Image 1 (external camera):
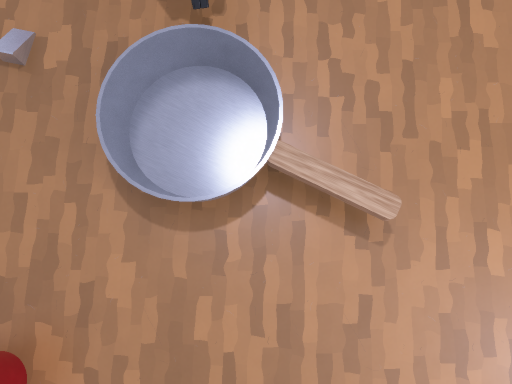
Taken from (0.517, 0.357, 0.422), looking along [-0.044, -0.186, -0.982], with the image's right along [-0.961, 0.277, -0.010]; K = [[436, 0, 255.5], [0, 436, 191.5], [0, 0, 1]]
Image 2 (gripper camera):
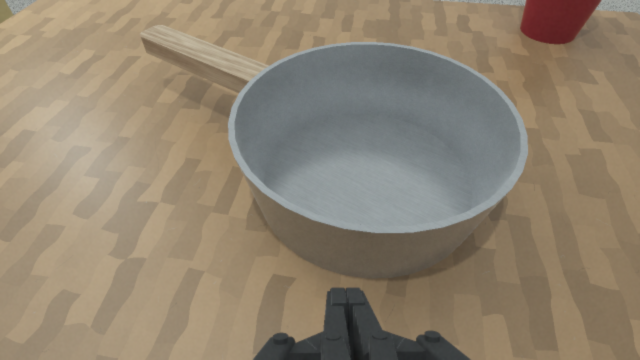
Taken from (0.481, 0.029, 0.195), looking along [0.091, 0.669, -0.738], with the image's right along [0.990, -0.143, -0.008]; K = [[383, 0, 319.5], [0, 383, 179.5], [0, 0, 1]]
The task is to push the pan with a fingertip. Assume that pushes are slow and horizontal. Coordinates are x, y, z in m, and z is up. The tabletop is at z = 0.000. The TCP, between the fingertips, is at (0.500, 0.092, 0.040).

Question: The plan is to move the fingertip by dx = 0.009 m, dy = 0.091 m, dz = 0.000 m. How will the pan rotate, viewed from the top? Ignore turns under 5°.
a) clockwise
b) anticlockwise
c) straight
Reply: a

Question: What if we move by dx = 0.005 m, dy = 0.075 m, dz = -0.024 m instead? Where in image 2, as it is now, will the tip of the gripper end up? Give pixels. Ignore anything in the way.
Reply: (327, 211)

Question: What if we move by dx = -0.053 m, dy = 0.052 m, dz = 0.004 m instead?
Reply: (217, 226)

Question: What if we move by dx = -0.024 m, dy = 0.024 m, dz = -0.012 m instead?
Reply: (284, 286)

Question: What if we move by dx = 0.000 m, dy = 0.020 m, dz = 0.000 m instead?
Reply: (337, 275)

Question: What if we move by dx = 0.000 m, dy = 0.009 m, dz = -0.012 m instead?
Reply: (340, 309)

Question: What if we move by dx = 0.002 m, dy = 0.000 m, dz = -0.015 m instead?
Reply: (347, 331)
